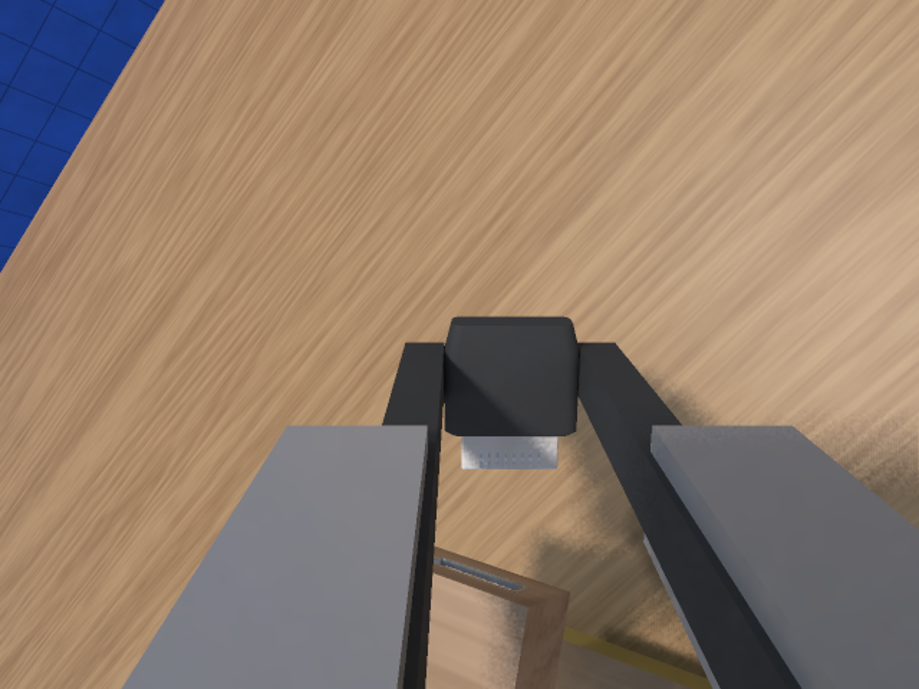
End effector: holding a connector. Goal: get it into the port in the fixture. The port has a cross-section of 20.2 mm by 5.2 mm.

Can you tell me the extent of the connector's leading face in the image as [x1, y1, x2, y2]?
[461, 460, 557, 469]
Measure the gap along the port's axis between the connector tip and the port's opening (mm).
21.8 mm
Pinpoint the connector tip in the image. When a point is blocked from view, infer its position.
(508, 465)
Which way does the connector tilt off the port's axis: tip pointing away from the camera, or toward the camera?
Away
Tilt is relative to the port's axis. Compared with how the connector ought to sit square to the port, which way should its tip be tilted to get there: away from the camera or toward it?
Toward it
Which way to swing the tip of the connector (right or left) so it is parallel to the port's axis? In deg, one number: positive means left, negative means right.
8
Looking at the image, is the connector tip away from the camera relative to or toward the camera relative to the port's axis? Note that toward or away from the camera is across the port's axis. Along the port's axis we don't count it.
Away
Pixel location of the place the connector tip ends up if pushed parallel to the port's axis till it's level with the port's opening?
(491, 570)
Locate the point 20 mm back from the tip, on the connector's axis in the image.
(510, 372)
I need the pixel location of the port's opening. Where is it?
(476, 573)
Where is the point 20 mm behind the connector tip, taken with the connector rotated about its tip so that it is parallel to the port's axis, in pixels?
(525, 369)
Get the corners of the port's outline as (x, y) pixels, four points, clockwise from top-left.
(428, 560), (442, 557), (526, 587), (513, 591)
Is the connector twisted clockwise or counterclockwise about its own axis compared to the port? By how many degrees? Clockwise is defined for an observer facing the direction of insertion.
Counterclockwise, 35 degrees
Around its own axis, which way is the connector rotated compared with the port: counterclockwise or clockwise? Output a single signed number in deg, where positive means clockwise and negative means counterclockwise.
-35
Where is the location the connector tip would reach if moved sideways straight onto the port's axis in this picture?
(494, 464)
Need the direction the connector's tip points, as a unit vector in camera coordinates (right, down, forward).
[0.00, 0.97, 0.26]
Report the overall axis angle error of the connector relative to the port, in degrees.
20 degrees
